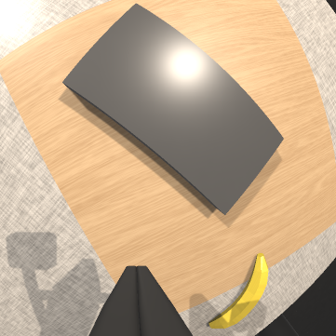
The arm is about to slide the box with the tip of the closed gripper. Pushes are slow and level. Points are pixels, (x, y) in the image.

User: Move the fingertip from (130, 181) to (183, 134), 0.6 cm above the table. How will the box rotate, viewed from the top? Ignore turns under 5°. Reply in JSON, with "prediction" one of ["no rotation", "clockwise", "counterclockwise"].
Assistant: {"prediction": "counterclockwise"}
